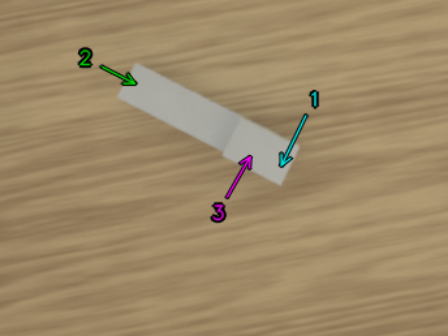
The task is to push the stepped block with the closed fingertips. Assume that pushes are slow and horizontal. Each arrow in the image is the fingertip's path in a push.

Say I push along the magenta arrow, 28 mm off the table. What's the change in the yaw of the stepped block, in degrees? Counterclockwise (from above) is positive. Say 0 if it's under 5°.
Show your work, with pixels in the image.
The push goes from (227, 197) to (250, 156).
In the image, it goes mostly up.
The center of mass is at (223, 129).
The push's line passes right of the center of mass.
Pushing up, right of the center of mass, turns it counterclockwise.
Answer: 23
